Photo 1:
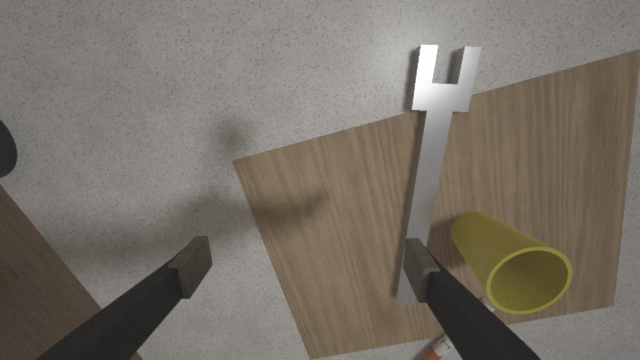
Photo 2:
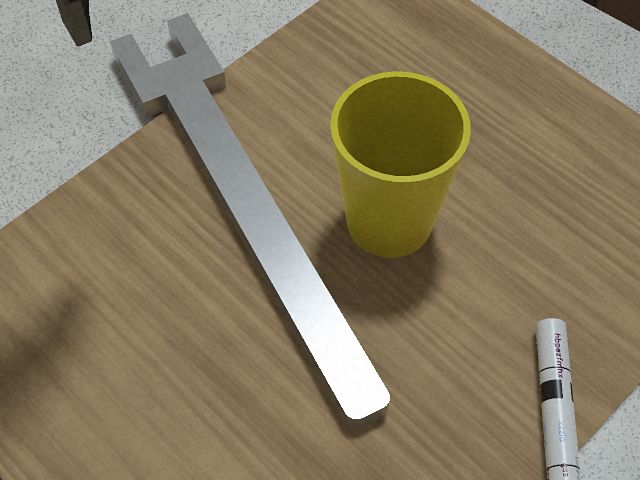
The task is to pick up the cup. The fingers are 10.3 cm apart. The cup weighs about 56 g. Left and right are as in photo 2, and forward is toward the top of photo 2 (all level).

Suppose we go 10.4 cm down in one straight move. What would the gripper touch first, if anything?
Nothing
